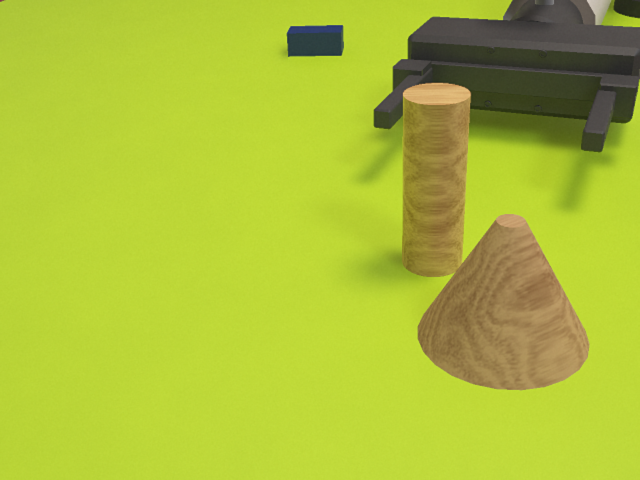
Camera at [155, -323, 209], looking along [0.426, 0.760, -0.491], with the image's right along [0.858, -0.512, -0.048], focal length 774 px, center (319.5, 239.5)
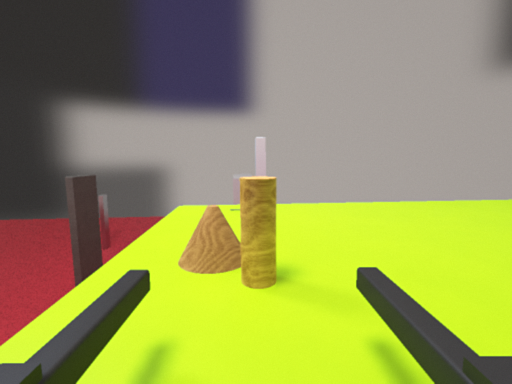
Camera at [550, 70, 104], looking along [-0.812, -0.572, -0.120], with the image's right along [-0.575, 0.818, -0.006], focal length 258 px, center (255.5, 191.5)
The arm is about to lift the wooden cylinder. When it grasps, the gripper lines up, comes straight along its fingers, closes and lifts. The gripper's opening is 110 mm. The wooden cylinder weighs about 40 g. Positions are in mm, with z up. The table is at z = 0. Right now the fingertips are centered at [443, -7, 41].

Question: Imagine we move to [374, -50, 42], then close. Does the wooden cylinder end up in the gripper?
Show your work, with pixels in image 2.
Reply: Open fingertips: [195, 235] and [324, 234]
Their height above the table: 42 mm
Way in: clear.
The fingers overlap it by 13 mm from their tips.
Width at the pads: 29 mm
Once gripped, the pads press on it about 15° from head-on.
Weight: about 40 g
Center of mass: [258, 230]
The pads can hold that.
Answer: Yes

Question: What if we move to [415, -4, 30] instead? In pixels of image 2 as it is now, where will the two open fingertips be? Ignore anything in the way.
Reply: [195, 280] and [370, 278]

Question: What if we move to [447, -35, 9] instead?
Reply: [121, 322] and [304, 319]
